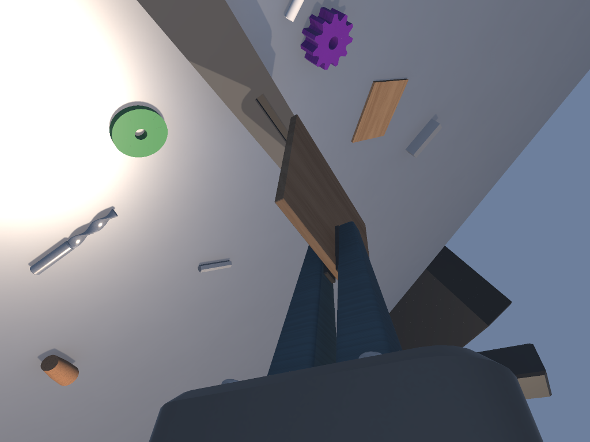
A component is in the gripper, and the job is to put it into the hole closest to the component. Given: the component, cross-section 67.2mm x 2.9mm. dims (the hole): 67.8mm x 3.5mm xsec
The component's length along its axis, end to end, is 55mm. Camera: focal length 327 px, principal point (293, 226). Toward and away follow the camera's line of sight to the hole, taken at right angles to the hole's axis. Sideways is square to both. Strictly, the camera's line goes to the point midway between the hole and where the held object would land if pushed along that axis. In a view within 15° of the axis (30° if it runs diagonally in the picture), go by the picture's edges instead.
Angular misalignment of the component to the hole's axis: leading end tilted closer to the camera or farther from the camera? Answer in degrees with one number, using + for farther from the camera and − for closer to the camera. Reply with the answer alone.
28.1

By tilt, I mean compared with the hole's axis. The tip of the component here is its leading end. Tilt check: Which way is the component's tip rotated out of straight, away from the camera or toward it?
The tip is rotated 28.1° away from the camera.

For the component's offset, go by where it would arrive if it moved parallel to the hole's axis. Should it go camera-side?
No.

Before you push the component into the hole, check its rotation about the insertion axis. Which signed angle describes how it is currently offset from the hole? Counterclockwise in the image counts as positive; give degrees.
+4.3°

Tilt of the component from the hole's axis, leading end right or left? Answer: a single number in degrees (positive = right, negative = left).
19.1

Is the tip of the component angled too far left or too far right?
Too far right

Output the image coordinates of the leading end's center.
(332, 177)

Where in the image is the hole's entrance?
(289, 141)

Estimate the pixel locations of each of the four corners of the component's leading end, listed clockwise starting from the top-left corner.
(290, 117), (297, 113), (365, 224), (359, 226)

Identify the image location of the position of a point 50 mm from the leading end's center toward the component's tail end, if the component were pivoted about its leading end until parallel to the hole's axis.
(396, 267)

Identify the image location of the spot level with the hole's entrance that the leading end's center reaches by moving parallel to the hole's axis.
(298, 128)
